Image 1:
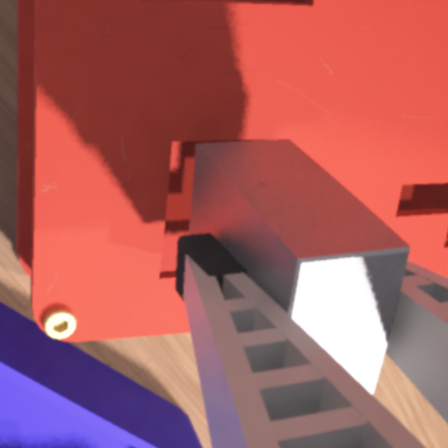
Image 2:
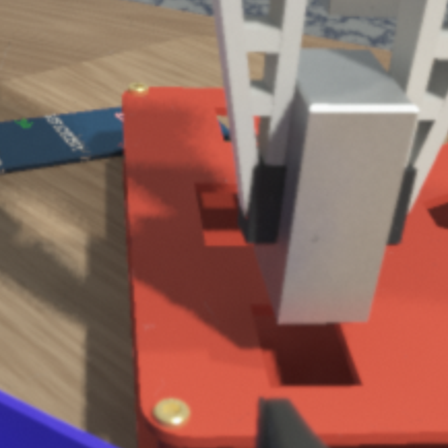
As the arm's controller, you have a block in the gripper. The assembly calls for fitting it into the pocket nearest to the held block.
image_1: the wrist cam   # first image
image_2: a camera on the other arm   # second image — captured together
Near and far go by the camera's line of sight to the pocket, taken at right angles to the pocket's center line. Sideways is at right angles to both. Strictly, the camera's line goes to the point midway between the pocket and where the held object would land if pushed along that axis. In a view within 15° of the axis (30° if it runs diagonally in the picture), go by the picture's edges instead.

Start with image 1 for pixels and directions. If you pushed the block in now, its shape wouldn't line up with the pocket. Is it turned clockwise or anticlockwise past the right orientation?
It's turned anticlockwise past it.
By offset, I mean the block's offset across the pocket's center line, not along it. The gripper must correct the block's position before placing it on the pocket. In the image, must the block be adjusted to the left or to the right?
To the left
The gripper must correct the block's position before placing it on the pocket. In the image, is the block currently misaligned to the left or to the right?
To the right
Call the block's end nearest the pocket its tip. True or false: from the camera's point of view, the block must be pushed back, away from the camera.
True
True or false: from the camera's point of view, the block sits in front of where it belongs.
True
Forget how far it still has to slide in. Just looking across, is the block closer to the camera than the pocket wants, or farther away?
closer
